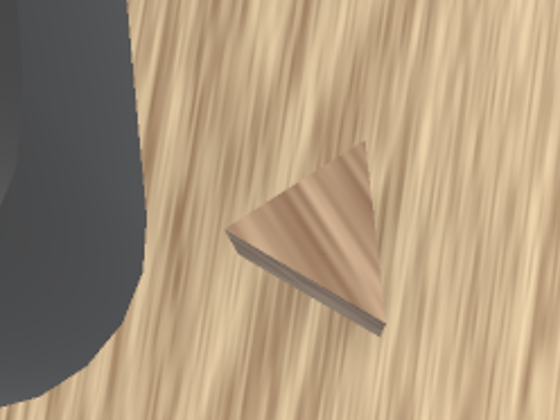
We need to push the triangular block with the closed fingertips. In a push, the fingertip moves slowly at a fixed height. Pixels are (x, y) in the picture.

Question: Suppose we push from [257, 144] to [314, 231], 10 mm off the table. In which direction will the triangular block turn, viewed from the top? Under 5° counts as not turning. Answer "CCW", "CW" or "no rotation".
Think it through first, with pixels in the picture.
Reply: In the picture, it goes mostly down.
The center of mass is at [325, 243]. Projected to the push's height, it's at [326, 249].
The push's line passes through the center of mass.
Pushing down, through the center of mass, slides it with almost no turn.
Answer: no rotation
